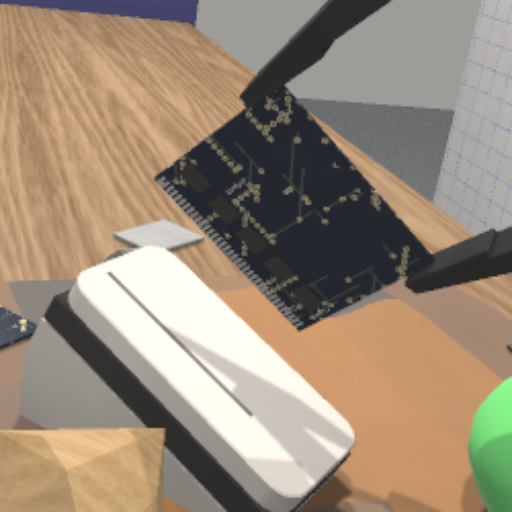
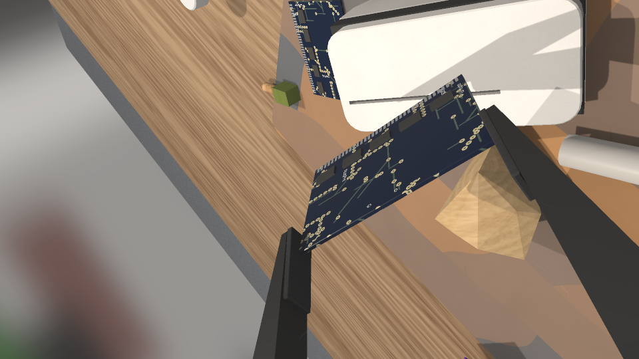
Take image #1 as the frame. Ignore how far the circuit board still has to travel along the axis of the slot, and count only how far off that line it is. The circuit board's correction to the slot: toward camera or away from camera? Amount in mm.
Toward camera, 5.5 mm.
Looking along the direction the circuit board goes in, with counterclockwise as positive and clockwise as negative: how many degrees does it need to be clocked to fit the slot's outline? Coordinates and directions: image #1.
-24°
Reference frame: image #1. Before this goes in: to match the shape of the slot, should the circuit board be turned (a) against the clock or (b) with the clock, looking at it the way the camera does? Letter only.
b
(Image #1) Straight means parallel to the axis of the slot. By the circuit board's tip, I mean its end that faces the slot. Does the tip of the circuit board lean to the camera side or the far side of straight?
It leans to the far side, by 7°.
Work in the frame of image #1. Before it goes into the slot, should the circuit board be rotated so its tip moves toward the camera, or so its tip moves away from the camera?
It should be rotated so its tip moves toward the camera.
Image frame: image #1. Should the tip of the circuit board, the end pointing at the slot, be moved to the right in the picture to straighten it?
Yes
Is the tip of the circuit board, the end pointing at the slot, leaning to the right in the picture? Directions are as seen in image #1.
No
